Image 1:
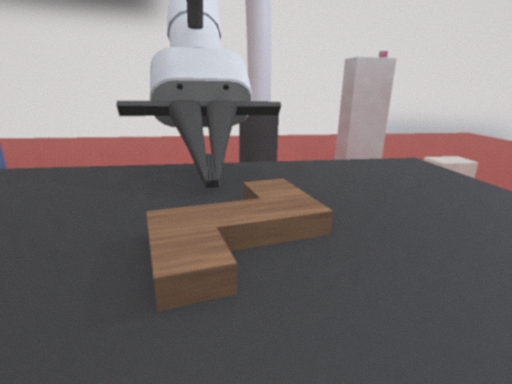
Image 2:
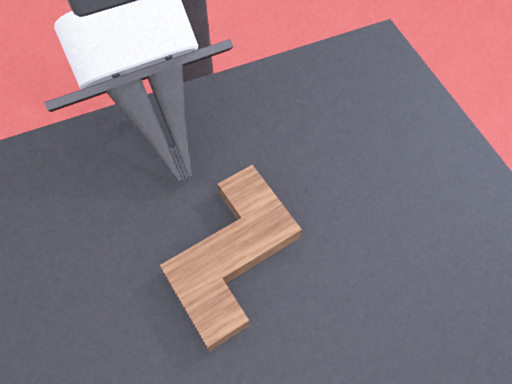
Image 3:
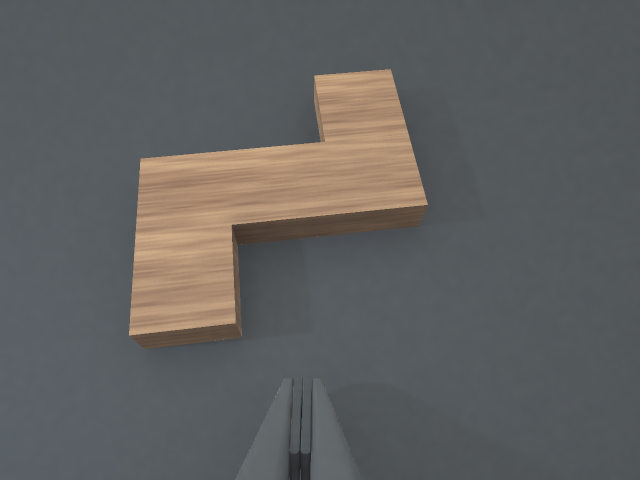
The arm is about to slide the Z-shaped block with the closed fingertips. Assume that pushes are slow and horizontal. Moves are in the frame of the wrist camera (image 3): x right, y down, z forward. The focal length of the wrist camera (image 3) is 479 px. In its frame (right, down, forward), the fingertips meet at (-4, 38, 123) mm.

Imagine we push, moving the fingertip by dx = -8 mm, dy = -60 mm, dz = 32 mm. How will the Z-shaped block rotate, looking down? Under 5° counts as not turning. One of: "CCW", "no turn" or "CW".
no turn

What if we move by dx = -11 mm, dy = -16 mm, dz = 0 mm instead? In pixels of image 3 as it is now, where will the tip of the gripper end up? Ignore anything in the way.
(260, 328)

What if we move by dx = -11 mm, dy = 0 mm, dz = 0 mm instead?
(260, 389)

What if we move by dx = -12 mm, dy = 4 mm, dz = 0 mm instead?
(256, 406)
